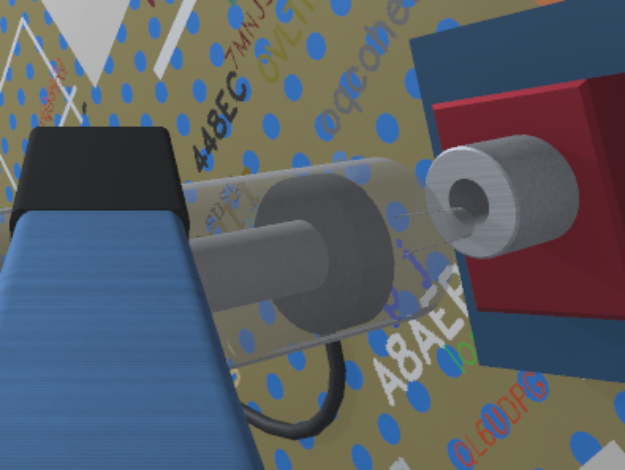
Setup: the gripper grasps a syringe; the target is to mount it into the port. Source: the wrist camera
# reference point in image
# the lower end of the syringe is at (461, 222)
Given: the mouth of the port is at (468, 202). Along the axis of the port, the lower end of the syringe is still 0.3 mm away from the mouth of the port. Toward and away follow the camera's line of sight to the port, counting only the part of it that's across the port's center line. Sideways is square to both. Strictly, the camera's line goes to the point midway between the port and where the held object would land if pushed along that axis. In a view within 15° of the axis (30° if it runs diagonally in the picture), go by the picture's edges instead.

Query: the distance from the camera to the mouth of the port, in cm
16.1 cm

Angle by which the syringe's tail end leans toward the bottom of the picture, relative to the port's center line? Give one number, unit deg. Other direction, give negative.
-2

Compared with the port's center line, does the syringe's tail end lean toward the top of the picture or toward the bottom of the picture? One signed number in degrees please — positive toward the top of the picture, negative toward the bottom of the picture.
2

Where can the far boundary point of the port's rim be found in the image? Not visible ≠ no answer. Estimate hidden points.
(450, 207)

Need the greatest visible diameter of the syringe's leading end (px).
31

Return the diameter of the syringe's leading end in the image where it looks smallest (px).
23

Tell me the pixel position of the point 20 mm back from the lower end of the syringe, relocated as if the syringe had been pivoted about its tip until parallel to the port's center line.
(371, 246)

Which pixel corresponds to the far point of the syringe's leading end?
(450, 225)

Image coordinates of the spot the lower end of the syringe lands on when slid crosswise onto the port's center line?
(467, 203)

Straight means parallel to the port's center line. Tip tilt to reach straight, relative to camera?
2° toward the camera.

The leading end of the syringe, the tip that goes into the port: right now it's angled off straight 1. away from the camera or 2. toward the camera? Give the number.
1

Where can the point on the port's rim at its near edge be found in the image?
(487, 197)

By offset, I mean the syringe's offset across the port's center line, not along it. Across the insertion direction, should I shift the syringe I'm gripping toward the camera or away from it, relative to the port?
I should shift it toward the camera.

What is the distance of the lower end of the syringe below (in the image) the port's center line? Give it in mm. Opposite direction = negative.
2.6

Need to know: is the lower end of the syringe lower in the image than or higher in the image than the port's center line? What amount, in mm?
2.6 mm lower

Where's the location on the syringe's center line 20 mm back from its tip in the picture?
(372, 240)

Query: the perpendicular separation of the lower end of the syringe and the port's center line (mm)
3.5
